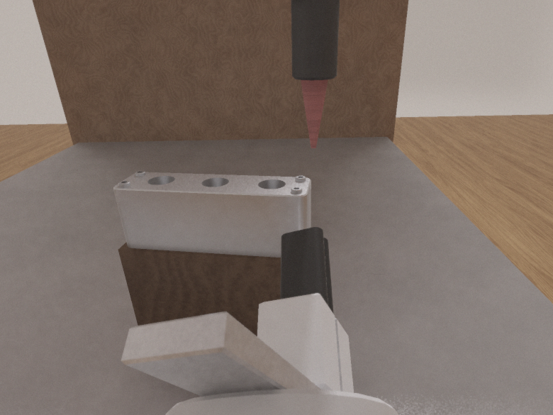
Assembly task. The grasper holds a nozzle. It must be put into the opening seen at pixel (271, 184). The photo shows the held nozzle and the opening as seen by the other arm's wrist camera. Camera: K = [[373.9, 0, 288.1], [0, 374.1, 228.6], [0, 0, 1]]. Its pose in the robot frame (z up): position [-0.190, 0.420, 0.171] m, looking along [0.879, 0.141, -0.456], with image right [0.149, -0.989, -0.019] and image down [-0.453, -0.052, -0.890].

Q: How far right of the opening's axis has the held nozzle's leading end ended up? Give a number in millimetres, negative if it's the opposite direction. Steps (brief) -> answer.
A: Lower end at [313, 147], opening at [271, 184]
Gap along the axis ≈ 26.3 mm
Pushed straight in, it lands at [312, 204]
Its miss has a component of 40.5 px right
Scale that way ≈ 2.05 px/mm
Offset = 40.5 / 2.05 = 19.8 mm
=> 19.8
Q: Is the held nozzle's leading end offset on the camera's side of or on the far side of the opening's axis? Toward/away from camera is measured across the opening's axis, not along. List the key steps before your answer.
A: Lower end at [313, 147], opening at [271, 184]
Gap along the axis ≈ 26.3 mm
Pushed straight in, it lands at [312, 204]
Its miss has a component of 21.2 px towards the camera
Scale that way ≈ 0.76 px/mm
Offset = 21.2 / 0.76 = 27.9 mm
=> camera's side
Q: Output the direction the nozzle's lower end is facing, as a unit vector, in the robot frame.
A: [0.00, 0.00, -1.00]
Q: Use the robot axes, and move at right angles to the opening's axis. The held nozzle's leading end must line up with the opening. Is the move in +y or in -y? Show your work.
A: Move right ≈ -19.7 mm, along [0.15, -0.99, 0.00]
Move away from the camera ≈ 27.8 mm, along [0.99, 0.15, 0.00]
y: -19.7 × -0.99 + 27.8 × 0.15 = 23.7 mm
=> +y
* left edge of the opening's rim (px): [258, 184]
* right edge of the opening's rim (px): [285, 183]
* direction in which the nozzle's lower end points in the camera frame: [0.02, 0.89, 0.46]
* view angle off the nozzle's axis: 75°
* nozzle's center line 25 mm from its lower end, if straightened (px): [314, 84]
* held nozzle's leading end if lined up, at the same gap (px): [269, 133]
